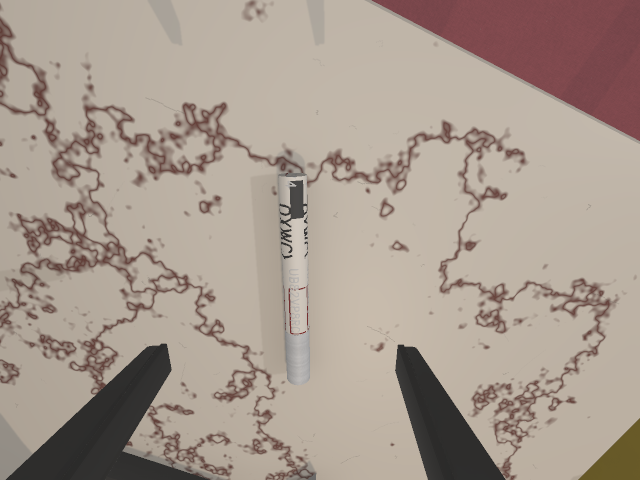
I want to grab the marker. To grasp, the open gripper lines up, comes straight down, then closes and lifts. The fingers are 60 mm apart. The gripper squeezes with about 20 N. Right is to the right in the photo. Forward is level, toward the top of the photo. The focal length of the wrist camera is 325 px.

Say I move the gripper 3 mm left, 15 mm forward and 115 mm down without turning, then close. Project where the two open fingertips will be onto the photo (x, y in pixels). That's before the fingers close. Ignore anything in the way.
[247, 202] and [350, 203]

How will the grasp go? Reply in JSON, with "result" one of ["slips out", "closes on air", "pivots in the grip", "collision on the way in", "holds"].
{"result": "holds"}

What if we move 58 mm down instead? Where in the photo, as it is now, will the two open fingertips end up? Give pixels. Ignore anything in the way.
[228, 266] and [366, 266]
